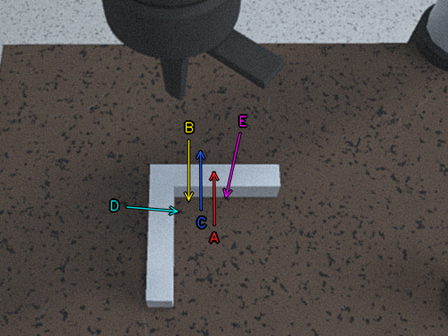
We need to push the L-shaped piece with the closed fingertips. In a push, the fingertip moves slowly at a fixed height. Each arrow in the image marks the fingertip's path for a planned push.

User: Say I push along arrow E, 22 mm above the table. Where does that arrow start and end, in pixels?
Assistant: From [240, 133] to [226, 196]

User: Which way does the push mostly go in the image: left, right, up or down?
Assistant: down

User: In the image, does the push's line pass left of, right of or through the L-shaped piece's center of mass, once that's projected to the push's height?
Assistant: Right of it

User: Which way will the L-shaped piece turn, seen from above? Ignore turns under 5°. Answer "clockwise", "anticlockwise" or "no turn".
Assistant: clockwise
